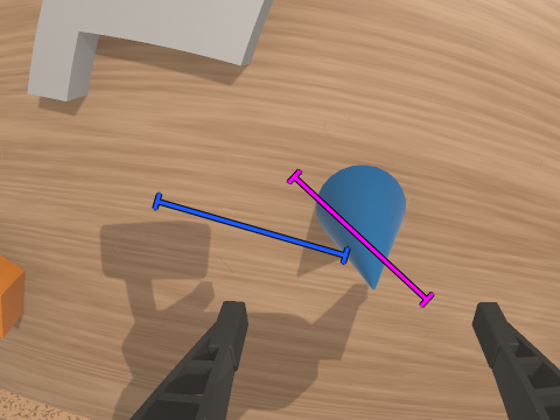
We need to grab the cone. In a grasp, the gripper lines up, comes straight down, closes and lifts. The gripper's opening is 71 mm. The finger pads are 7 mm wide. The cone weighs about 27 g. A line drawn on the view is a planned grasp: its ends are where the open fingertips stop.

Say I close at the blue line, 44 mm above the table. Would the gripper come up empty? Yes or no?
Yes
